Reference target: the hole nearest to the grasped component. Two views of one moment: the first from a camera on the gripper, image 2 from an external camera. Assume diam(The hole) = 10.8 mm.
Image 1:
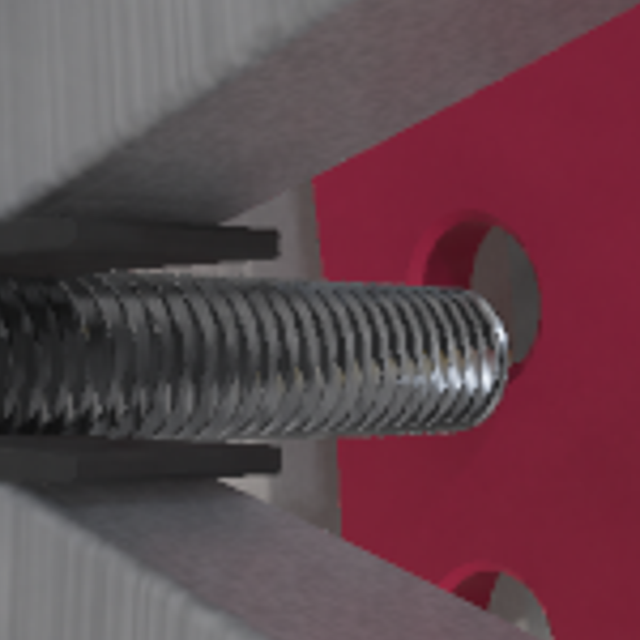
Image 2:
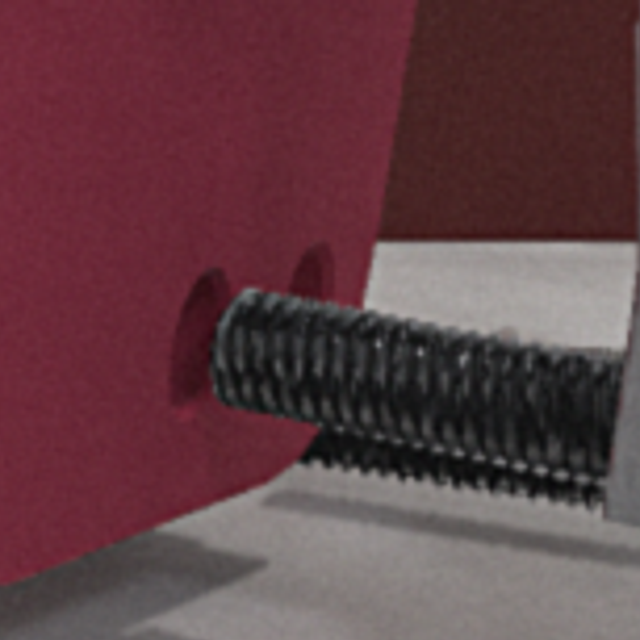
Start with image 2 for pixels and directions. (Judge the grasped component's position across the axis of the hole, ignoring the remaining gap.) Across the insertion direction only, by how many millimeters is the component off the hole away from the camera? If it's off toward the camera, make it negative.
+3.8 mm

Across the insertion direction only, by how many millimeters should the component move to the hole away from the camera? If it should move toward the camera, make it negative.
-3.8 mm

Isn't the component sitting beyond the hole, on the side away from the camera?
Yes

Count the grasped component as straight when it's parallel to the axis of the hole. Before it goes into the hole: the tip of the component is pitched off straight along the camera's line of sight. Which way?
Away from the lens

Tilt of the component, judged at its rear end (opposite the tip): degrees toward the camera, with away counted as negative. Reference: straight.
7°
